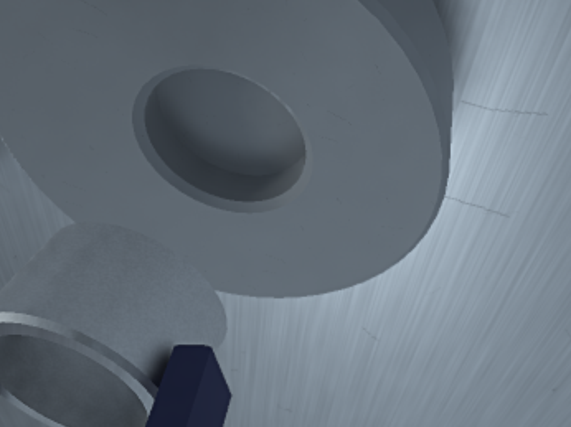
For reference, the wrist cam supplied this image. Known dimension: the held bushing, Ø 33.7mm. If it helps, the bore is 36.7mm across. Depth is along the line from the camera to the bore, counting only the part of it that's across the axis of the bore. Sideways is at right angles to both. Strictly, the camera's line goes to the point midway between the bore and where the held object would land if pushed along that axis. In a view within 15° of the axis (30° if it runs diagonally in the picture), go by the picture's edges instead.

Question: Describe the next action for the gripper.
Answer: Tilt the held bushing's rear end 11 degrees right, pivoting on its leading end. Shift the held bushing 4.9 mm right and 1.3 mm to the far side. Then guide it straight in.
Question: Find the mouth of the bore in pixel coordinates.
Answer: (225, 147)
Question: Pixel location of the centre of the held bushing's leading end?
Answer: (139, 296)
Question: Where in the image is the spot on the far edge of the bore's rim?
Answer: (204, 197)
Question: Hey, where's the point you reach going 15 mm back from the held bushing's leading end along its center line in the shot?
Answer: (94, 356)
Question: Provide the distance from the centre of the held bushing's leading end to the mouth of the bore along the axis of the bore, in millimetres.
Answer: 48.7
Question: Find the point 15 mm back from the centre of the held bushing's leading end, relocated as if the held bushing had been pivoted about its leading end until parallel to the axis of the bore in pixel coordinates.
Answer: (111, 363)
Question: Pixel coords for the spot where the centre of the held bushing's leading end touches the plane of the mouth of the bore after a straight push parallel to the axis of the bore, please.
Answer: (205, 133)
